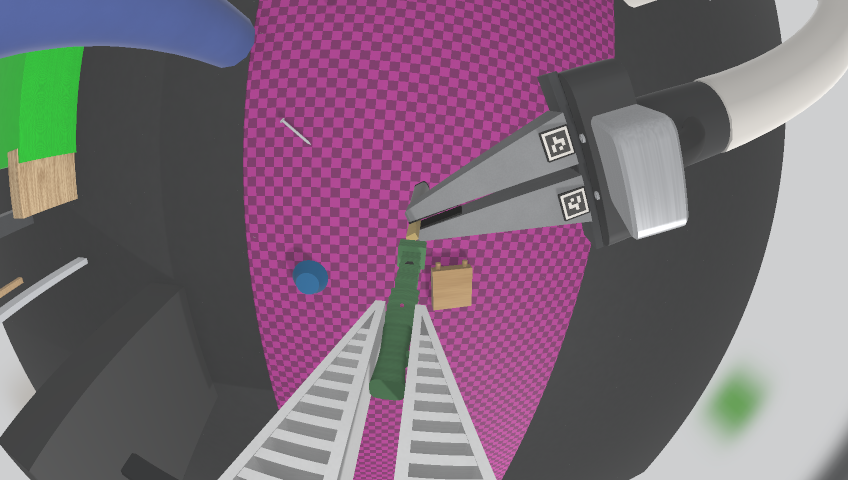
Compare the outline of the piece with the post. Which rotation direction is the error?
Clockwise

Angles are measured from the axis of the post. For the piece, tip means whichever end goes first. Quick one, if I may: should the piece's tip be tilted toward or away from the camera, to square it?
Toward

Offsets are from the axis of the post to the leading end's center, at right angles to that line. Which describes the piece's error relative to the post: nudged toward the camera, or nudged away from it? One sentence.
It's nudged toward the camera.

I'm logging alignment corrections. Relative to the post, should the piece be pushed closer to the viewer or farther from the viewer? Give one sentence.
It should be pushed farther from the viewer.

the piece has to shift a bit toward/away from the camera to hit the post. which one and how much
away, 1.2 mm

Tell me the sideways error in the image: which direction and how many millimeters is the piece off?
Right, 1.5 mm
